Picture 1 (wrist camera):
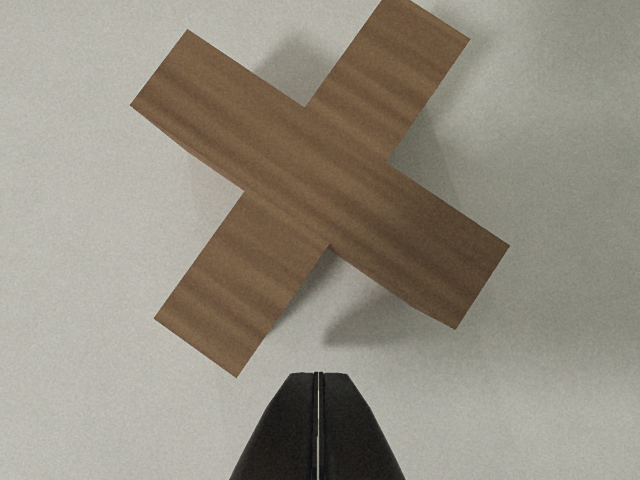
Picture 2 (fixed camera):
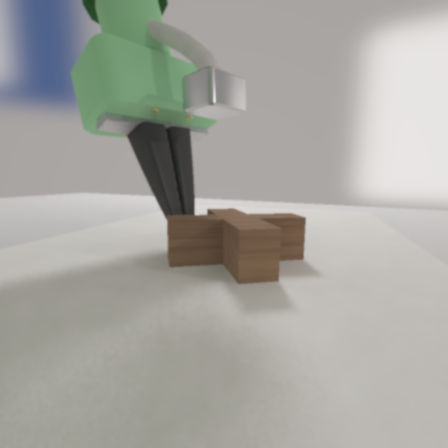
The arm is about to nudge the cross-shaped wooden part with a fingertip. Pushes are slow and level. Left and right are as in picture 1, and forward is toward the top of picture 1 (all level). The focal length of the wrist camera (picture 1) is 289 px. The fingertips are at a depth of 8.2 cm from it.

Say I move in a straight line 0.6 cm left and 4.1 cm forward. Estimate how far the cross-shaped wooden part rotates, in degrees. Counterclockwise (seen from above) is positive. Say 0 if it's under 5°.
-15

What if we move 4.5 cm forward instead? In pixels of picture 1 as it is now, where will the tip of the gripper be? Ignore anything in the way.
(318, 221)

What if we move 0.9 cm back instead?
(318, 411)
